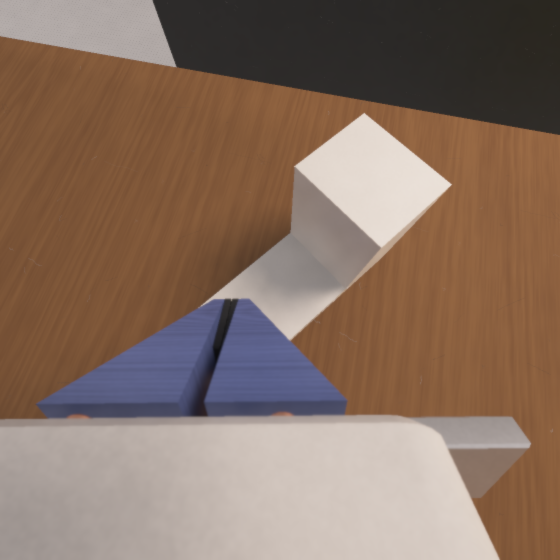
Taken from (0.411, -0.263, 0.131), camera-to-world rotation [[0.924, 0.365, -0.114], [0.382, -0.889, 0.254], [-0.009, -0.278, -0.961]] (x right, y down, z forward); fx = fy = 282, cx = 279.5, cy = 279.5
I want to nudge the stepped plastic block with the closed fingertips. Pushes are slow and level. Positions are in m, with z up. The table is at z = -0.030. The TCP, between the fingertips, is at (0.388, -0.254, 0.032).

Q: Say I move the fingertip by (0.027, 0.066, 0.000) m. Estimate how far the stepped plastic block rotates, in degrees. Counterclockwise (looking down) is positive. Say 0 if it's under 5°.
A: 0
